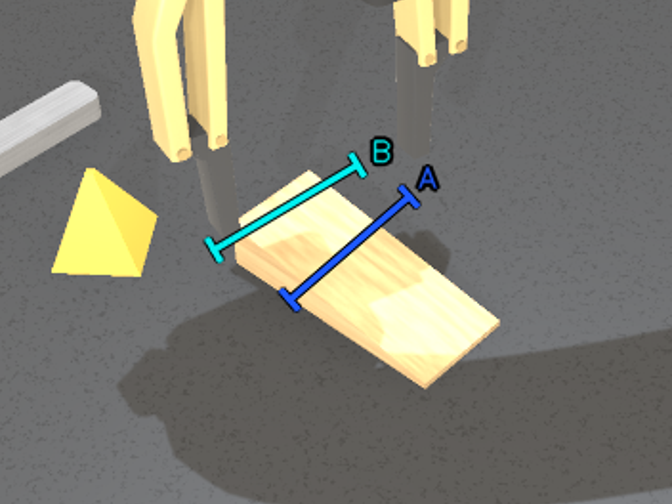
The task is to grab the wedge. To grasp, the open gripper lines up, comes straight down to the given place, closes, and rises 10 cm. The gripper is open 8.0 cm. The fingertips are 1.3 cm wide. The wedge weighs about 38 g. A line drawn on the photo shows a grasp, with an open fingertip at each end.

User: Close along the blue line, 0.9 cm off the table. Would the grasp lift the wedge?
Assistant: Yes
